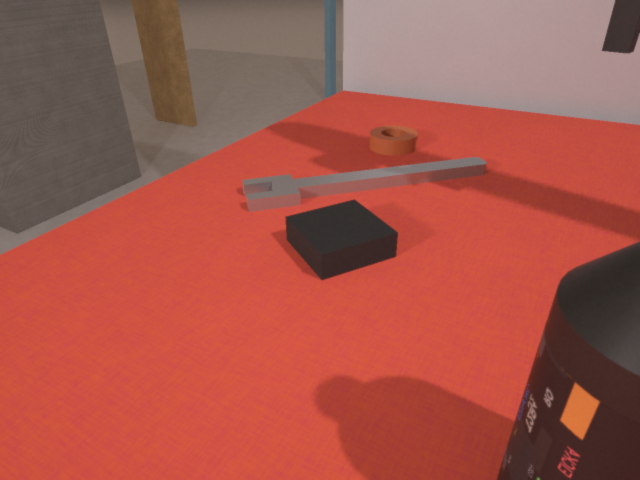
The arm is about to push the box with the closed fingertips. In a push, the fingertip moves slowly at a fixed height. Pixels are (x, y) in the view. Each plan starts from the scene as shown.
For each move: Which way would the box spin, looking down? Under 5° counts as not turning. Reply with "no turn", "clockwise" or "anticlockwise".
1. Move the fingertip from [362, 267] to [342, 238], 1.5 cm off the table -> no turn
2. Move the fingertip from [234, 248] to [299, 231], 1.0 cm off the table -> clockwise
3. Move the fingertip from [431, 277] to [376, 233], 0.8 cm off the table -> anticlockwise
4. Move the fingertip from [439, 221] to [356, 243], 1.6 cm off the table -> clockwise
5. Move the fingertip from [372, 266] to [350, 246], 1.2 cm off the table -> no turn
